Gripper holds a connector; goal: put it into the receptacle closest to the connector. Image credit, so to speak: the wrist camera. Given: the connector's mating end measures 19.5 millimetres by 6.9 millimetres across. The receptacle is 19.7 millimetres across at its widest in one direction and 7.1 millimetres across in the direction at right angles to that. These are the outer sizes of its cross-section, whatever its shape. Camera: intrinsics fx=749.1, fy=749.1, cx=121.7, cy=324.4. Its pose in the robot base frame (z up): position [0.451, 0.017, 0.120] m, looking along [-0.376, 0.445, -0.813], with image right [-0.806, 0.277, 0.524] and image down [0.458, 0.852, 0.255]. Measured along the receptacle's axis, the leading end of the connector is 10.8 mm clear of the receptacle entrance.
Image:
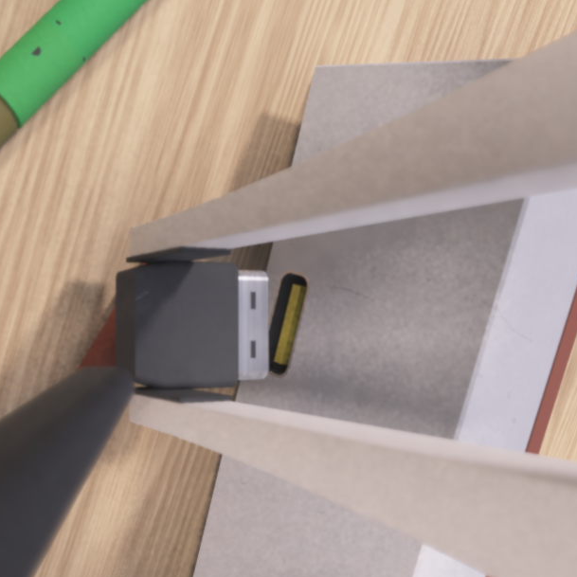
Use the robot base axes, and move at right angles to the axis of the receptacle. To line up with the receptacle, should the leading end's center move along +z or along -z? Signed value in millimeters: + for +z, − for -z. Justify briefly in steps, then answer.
Move down in the image ≈ -0.7 mm, along [0.53, 0.83, 0.18]
Move farther from the camera ≈ 4.1 mm, along [0.10, 0.15, -0.98]
z: -0.7 × 0.18 + 4.1 × -0.98 = -4.1 mm
So: -4.1
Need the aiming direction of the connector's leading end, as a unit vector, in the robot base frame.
[-0.89, 0.43, 0.16]
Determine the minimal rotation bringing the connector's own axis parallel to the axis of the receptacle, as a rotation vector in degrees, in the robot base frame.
[-5, -8, -7]
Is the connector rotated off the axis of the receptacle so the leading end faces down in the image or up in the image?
Up
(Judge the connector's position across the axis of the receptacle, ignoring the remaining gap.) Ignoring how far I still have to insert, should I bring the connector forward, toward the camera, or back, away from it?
I should bring it back.
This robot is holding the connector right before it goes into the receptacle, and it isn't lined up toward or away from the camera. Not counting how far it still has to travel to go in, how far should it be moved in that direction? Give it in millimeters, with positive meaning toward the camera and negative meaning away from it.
-4.1 mm
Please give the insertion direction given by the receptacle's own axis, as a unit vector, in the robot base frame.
[-0.84, 0.54, 0.00]
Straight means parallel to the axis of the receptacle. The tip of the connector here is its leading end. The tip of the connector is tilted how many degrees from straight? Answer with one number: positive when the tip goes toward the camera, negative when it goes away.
+10°
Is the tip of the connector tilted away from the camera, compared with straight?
No
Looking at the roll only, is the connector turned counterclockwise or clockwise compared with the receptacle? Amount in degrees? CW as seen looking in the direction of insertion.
Counterclockwise, 14 degrees
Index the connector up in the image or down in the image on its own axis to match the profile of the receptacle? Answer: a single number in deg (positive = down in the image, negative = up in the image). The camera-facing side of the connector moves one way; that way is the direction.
+14
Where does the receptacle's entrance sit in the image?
(284,324)
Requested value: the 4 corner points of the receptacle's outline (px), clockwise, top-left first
(283,270), (310,278), (285,378), (260,367)
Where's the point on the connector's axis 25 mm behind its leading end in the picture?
(133,324)
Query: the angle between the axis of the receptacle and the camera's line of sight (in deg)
44 degrees
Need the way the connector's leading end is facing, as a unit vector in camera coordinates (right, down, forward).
[0.92, 0.00, 0.40]
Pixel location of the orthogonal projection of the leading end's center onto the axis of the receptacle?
(243,319)
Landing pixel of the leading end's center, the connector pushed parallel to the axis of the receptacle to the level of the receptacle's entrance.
(299,329)
